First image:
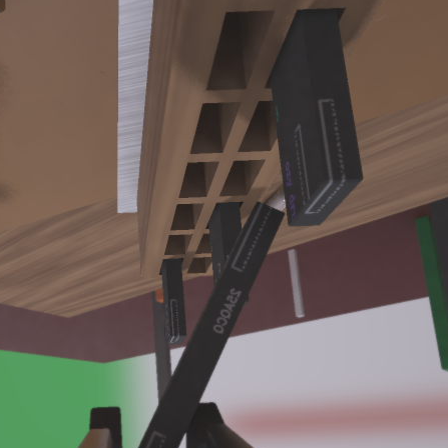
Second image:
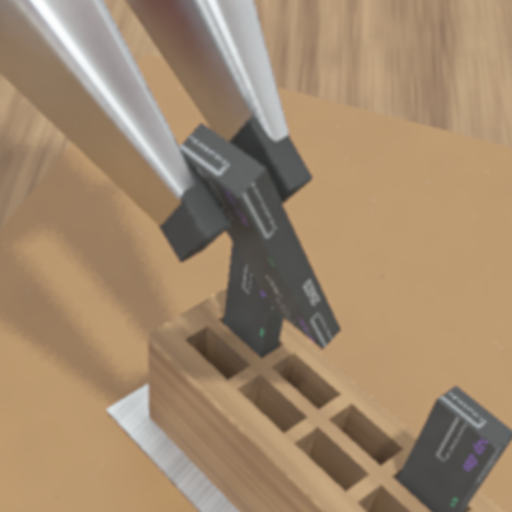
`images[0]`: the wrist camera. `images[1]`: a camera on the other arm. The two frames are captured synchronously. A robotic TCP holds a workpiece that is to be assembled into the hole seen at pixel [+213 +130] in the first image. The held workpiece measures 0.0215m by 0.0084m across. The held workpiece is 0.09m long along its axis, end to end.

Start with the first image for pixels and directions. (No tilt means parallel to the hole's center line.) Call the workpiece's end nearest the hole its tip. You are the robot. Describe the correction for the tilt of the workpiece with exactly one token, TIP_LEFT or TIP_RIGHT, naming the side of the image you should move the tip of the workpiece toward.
TIP_LEFT

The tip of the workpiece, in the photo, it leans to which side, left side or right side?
right

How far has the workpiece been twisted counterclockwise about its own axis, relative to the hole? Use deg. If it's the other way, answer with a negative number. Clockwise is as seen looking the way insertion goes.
1

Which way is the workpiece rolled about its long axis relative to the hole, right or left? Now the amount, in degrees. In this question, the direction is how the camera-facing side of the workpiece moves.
left, 1 degree

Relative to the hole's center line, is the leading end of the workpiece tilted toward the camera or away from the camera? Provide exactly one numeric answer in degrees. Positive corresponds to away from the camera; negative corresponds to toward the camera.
10

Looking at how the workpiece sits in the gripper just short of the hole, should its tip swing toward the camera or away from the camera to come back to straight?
Its tip should swing 10° toward the camera.
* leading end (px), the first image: [260, 224]
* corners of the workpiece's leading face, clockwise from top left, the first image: [258, 201], [283, 212], [261, 244], [240, 235]
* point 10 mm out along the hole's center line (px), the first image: [216, 158]
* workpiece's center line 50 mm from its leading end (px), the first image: [191, 372]
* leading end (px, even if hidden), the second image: [308, 321]
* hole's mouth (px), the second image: [272, 403]
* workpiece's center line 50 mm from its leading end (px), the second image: [266, 245]
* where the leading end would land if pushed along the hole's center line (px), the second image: [292, 385]
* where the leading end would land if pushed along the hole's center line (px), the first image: [249, 126]

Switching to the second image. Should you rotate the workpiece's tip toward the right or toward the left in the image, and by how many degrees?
Toward the left, 18°

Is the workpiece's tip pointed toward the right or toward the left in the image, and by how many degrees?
Toward the right, 18°

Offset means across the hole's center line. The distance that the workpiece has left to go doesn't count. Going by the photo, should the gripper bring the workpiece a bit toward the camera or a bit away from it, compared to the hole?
A bit toward the camera, 9.4 mm.

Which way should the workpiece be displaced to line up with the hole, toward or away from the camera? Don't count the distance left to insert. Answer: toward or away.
toward
